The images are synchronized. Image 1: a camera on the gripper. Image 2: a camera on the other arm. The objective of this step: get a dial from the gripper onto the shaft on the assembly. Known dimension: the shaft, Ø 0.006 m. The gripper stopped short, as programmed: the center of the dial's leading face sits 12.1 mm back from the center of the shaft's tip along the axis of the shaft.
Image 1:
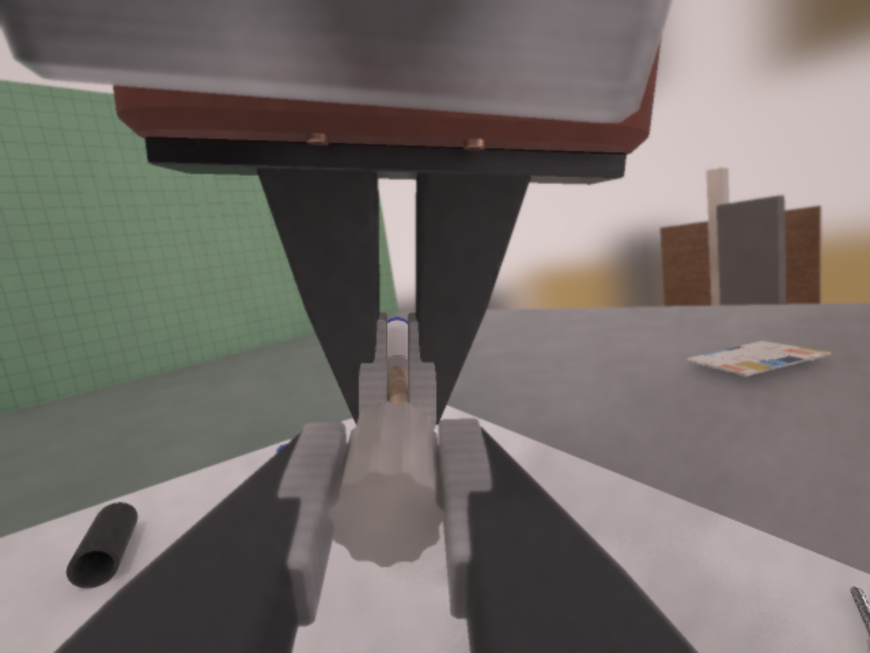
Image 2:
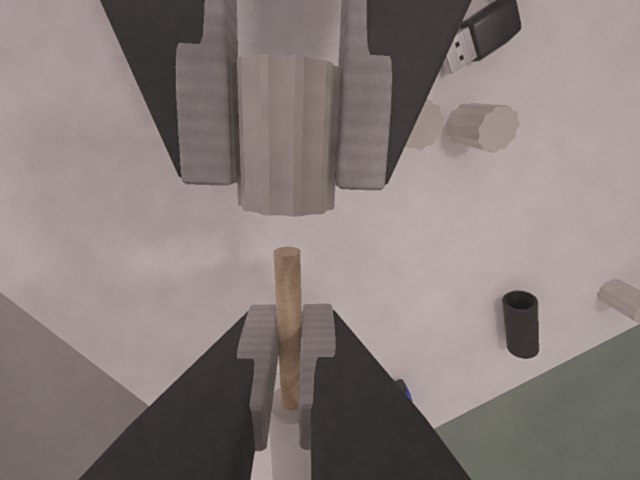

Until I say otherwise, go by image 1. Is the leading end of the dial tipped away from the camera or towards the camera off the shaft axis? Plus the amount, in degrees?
Towards, 2°
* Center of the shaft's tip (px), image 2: (286,251)
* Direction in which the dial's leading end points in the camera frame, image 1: [-0.04, -0.28, 0.96]
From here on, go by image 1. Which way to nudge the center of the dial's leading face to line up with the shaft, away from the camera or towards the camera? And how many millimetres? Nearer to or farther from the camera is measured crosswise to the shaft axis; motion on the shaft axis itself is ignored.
Away, 6.8 mm
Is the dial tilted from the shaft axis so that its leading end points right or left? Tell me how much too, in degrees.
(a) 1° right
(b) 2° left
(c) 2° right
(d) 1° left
c
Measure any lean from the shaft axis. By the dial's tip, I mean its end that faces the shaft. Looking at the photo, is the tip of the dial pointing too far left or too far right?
It's pointing too far right.
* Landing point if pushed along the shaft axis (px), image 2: (288,263)
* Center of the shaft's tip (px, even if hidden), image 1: (398,439)
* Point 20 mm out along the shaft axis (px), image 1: (398,492)
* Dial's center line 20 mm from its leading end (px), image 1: (388,505)
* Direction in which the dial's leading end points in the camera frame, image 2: [-0.04, 0.95, 0.31]
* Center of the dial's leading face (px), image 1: (394,440)
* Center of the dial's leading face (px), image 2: (286,205)
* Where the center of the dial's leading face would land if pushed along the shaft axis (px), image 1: (394,413)
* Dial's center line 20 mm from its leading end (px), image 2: (288,90)
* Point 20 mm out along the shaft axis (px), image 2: (283,159)
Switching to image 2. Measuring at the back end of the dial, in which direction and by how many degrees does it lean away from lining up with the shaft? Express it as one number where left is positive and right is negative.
-2°
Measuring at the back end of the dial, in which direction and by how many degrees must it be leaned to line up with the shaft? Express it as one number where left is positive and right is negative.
+2°
